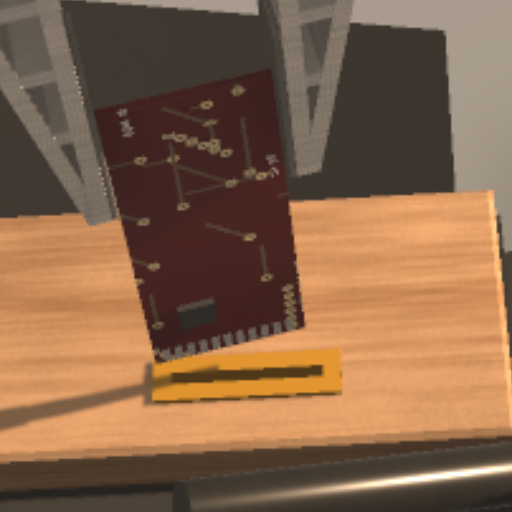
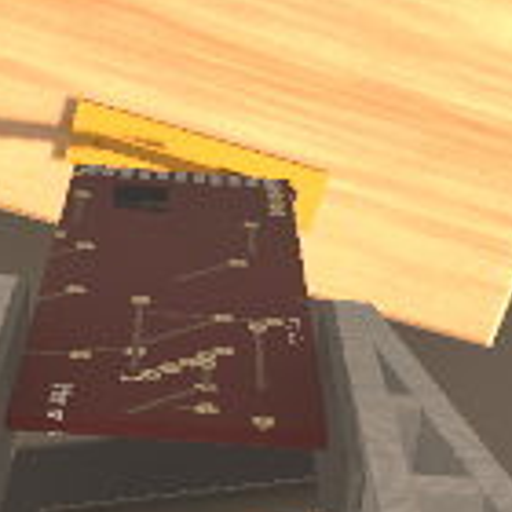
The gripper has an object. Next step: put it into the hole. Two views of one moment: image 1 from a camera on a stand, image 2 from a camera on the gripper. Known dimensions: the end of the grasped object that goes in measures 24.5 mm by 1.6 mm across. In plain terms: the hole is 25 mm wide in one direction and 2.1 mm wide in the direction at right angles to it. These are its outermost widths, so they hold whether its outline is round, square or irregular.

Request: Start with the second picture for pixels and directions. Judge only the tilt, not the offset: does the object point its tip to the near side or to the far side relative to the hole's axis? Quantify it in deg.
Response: 0 deg
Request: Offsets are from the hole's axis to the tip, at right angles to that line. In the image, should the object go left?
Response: No
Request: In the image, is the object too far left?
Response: Yes
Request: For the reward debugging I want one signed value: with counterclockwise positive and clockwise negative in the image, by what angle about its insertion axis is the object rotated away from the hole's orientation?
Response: 12°
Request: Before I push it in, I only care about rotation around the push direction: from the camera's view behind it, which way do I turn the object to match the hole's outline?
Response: Clockwise
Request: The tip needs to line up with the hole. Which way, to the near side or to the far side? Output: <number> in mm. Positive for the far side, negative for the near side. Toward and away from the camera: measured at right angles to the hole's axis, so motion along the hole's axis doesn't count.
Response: 1
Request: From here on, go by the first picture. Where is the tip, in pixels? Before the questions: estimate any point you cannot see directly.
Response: (230, 342)
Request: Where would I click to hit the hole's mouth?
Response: (246, 374)
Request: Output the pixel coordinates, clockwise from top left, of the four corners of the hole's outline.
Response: (170, 373), (323, 364), (323, 376), (170, 384)
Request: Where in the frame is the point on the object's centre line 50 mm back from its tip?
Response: (196, 162)
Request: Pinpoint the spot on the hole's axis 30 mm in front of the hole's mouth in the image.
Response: (229, 277)
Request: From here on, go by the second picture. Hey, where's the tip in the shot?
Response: (183, 178)
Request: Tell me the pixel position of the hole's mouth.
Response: (197, 168)
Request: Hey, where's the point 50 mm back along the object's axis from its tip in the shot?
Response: (173, 348)
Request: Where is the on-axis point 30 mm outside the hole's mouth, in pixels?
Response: (194, 254)
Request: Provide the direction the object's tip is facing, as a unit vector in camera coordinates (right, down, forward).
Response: [-0.05, -0.48, 0.87]
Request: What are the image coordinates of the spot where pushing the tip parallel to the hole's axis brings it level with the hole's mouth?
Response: (184, 155)
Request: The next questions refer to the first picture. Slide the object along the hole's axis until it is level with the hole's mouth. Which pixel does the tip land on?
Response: (235, 369)
